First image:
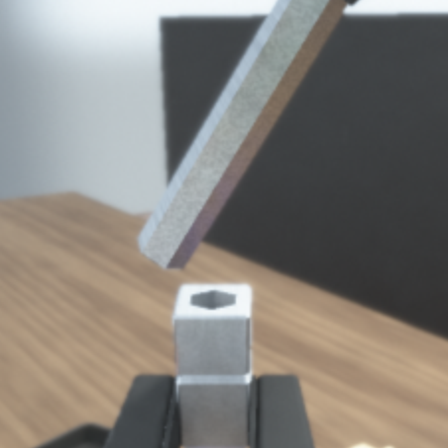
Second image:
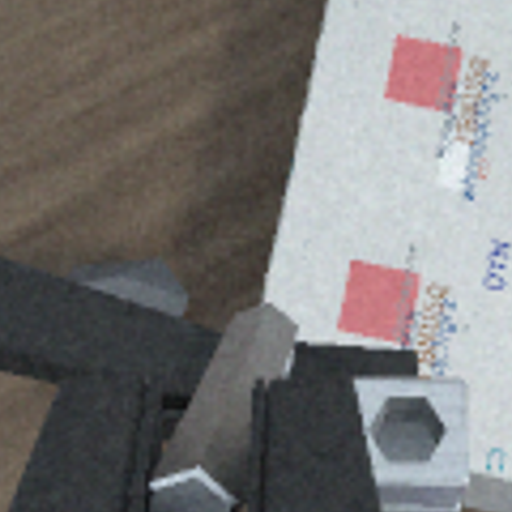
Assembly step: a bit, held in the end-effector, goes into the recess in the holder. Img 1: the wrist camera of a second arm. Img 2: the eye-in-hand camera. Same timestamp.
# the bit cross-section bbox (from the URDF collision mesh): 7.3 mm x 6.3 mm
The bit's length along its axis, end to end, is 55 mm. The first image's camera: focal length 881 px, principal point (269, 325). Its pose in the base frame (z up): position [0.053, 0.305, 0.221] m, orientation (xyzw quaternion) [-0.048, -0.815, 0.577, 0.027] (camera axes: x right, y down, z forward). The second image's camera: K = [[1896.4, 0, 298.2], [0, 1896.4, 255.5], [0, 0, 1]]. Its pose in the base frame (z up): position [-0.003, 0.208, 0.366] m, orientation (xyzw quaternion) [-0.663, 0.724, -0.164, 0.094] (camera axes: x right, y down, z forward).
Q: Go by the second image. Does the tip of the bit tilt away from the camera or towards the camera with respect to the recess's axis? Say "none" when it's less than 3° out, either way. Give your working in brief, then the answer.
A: Tip at (264, 336)
50 mm back along its center line: (198, 494)
If it were straight, that would be at (244, 119)
The difference has a component of 342.5 px towards the camera
At about 13.14 px/mm, that's 342.5 / 13.14 = 26.1 mm
Its back end leans asin(26.1 / 50) = 31° that way, so its tip points away from the camera
Final answer: Away

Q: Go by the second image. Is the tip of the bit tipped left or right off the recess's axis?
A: Right

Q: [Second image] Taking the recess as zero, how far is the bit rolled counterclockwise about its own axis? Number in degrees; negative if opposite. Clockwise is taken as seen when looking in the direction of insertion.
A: 18

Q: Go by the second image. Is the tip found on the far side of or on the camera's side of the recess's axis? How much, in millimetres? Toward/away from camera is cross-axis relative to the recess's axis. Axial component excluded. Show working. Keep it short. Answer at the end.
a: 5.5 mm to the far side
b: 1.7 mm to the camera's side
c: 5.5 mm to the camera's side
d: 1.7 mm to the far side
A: The second image: tip at (264, 336), recess at (407, 430)
The first image: tip at (159, 256), recess at (213, 299)
Let g be the gap along the axis, d the offset away from the second image's camera, and s the offset to the right in the second image
s ≈ -14.5 mm
In the second image it looks 6.7 mm out along the axis: 0.27 g + 0.95 d + 0.13 s = 6.7
In the first image it looks 5.9 mm out along the axis: 0.92 g + 0.04 d + 0.39 s = 5.9
Solving: g = 12.3 mm, d = 5.5 mm
Final answer: a
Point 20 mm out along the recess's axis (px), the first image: (209, 171)
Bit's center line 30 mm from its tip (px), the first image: (278, 57)
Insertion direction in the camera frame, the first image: [0.00, 0.91, 0.42]
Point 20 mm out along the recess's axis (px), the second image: (416, 371)
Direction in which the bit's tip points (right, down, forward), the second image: [0.08, -0.18, 0.98]
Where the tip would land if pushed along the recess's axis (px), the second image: (267, 374)
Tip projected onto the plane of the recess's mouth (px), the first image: (164, 340)

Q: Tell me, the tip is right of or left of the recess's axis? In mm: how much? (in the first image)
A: Left, 7.3 mm
